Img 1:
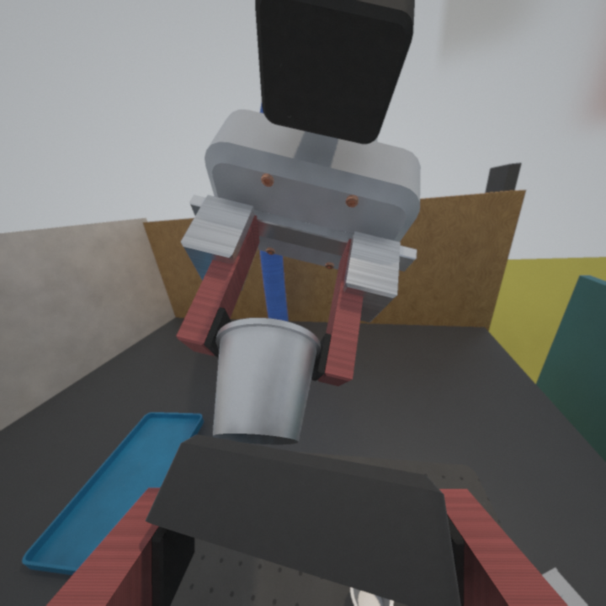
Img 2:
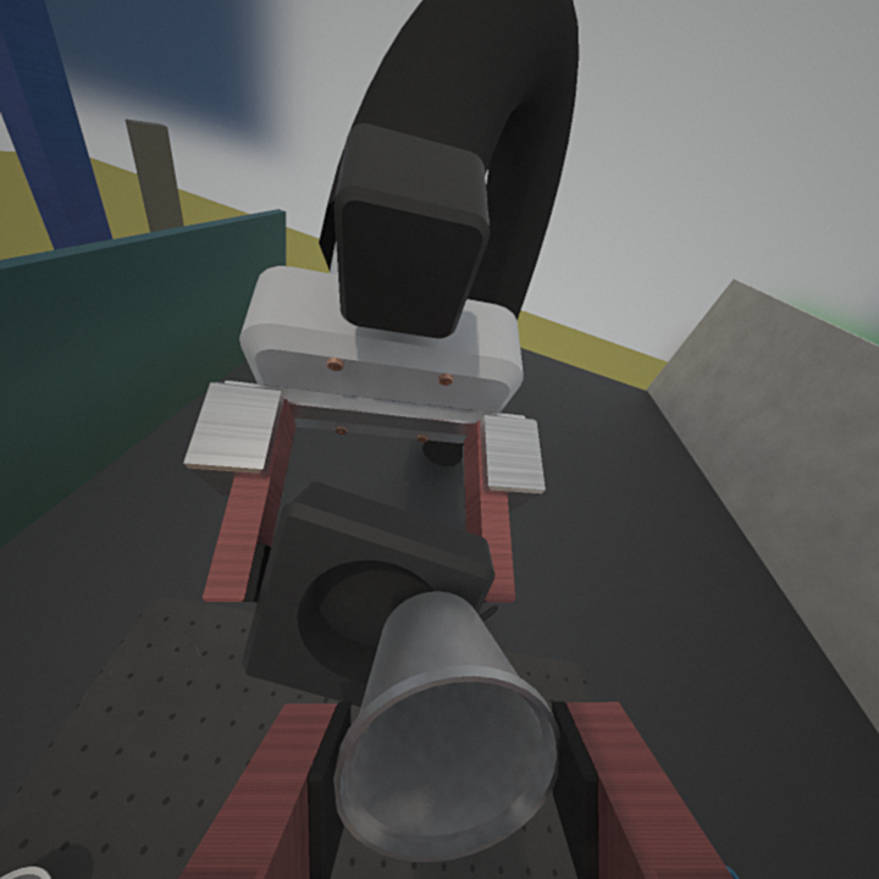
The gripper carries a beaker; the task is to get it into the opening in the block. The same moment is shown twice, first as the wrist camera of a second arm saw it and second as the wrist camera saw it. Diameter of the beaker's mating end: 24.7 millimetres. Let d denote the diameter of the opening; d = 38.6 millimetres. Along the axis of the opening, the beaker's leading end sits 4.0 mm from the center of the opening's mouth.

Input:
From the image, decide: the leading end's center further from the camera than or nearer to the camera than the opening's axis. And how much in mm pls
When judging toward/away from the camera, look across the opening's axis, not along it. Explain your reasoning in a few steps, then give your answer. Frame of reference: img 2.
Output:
Img 2: leading end at [432, 636], opening at [372, 625]
Img 1: leading end at [256, 439], opening at [305, 468]
Let g be the gap along the axis, d the offset away from img 2's camera, and s the offset to the right in img 2
s ≈ 15.4 mm
In img 2 it looks -0.6 mm out along the axis: 0.69 g + 0.72 d - 0.08 s = -0.6
In img 1 it looks 4.2 mm out along the axis: 0.99 g - 0.1 d = 4.2
Solving: g = 3.9 mm, d = -2.9 mm
=> nearer, 2.9 mm

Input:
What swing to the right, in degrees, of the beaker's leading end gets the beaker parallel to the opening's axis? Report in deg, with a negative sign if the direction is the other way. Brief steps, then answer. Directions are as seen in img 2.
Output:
Leading end at [432, 636]
30 mm back along its center line: [452, 772]
If it were straight, that would be at [425, 783]
The difference has a component of 25.2 px to the right
At about 6.13 px/mm, that's 25.2 / 6.13 = 4.1 mm
Its tail end leans asin(4.1 / 30) = 8° that way, so its leading end points to the left
=> +8

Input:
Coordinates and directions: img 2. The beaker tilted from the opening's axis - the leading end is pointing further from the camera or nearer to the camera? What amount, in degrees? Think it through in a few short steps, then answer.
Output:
Leading end at [432, 636]
30 mm back along its center line: [452, 772]
If it were straight, that would be at [425, 783]
The difference has a component of 11.6 px nearer to the camera
At about 4.4 px/mm, that's 11.6 / 4.4 = 2.6 mm
Its tail end leans asin(2.6 / 30) = 5° that way, so its leading end points further from the camera
=> further, 5°
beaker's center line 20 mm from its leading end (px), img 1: [265, 373]
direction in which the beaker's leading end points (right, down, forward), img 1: [-0.04, 0.82, -0.57]
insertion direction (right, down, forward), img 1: [-0.18, 0.75, -0.63]
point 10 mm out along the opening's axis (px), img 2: [363, 658]
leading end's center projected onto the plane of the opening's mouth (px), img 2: [432, 624]
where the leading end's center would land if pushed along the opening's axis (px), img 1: [252, 455]
